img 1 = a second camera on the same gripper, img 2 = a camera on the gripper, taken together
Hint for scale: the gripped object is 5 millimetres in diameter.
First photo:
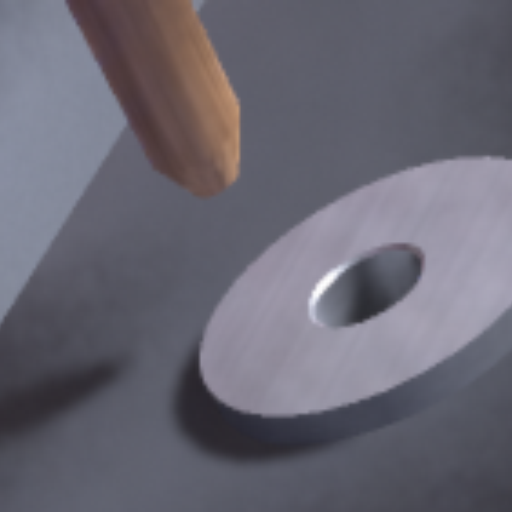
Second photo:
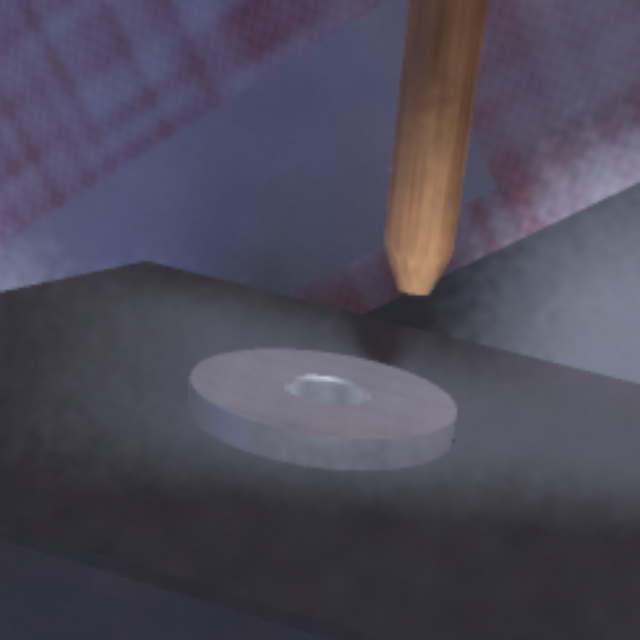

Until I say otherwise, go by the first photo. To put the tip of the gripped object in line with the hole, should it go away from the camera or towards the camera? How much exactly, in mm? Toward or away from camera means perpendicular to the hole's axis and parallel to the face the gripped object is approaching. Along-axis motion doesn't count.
7 mm towards
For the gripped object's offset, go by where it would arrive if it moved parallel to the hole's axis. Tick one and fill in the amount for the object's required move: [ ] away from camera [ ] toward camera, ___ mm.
Toward camera, 7 mm
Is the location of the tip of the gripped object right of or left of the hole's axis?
left
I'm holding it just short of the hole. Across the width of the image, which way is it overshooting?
To the left.
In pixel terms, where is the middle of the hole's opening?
[365, 285]
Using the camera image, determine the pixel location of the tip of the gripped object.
[217, 182]
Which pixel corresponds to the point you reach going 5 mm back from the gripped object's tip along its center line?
[179, 105]
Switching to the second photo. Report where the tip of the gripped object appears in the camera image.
[413, 291]
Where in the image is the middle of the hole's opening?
[327, 389]
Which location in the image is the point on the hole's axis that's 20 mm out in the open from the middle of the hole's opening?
[356, 59]
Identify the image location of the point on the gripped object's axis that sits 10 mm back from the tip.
[431, 139]
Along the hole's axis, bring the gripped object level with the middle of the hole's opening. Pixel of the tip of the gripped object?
[402, 374]
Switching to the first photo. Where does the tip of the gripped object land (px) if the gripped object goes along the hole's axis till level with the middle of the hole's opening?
[258, 269]
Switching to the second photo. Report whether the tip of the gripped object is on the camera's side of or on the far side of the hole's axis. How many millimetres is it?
6 mm to the far side
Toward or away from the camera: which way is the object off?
Away from the camera
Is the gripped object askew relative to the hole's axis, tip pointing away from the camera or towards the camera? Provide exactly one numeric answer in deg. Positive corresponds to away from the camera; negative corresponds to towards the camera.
-1
